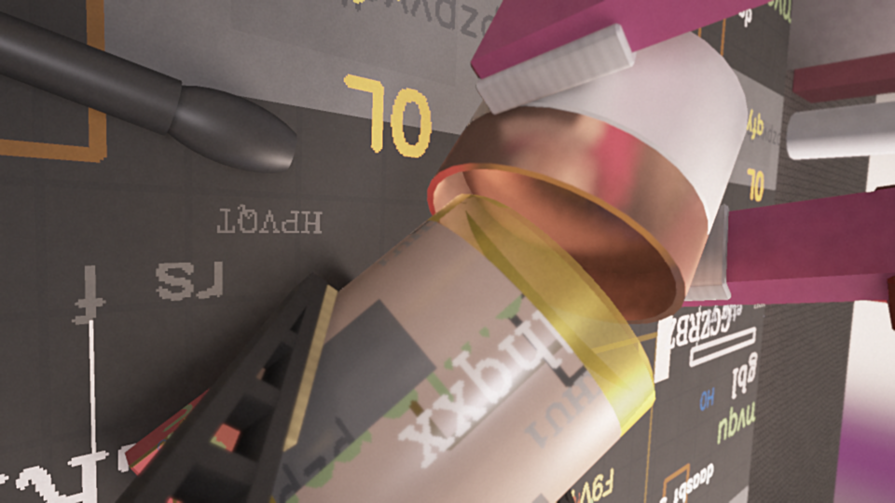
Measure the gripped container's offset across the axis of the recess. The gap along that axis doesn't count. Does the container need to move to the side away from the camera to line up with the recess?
Yes
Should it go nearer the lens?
No
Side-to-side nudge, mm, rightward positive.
-5 mm
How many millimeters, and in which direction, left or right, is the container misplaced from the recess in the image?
5 mm, right
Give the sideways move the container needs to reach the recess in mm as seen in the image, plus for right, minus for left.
-5 mm
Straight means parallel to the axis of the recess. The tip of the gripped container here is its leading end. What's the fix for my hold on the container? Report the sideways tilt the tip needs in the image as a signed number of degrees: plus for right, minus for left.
-21°
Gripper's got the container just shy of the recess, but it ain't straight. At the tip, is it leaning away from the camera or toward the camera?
Toward
